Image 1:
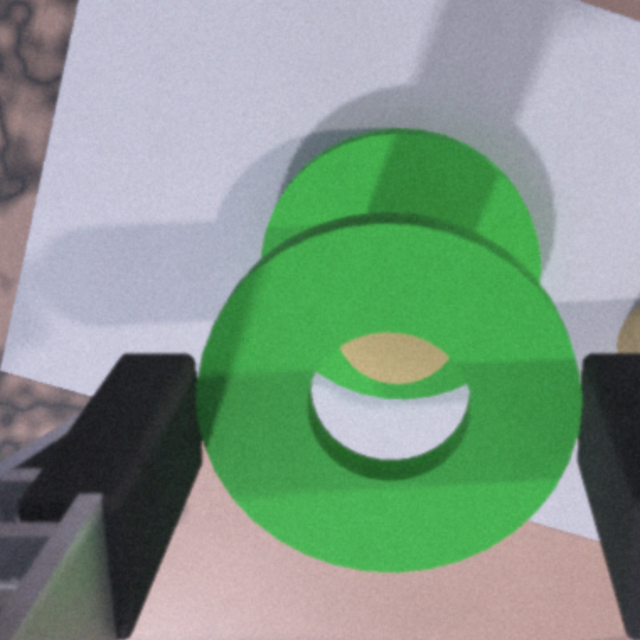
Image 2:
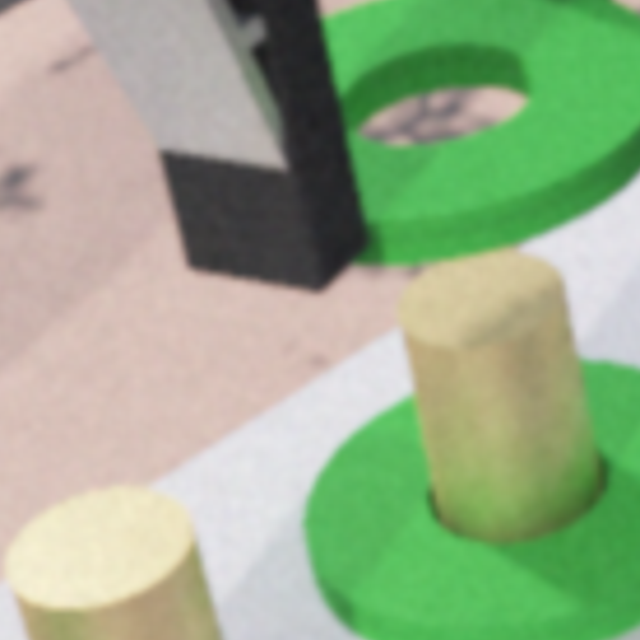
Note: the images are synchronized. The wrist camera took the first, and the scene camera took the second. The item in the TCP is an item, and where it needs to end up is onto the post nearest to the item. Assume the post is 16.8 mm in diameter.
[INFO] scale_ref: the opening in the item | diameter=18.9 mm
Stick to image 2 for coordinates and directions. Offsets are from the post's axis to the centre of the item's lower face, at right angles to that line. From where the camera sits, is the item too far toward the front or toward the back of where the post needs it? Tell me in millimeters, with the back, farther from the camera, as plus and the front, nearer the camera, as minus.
+1 mm
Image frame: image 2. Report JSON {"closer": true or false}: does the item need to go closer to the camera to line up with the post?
{"closer": true}
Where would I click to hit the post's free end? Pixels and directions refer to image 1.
[397, 327]
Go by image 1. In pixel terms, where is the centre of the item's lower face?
[390, 389]
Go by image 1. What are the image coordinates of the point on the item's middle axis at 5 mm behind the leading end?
[389, 408]
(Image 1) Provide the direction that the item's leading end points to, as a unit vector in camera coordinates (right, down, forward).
[0.00, -0.31, 0.95]
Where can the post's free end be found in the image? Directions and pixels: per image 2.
[481, 297]
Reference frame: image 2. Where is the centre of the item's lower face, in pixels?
[446, 138]
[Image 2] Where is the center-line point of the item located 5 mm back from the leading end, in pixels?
[437, 93]
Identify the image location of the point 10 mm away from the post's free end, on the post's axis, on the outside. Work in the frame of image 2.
[464, 211]
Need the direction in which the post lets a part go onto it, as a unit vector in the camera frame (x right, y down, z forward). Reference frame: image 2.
[0.12, 0.86, 0.49]
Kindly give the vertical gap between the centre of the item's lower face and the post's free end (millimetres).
18 mm
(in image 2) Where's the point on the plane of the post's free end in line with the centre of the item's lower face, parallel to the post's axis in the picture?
[477, 294]
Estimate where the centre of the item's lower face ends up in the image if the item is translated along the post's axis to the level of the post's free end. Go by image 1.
[394, 332]
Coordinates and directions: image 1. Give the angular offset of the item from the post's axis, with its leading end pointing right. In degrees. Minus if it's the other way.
0
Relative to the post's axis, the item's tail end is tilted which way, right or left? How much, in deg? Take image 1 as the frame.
0°
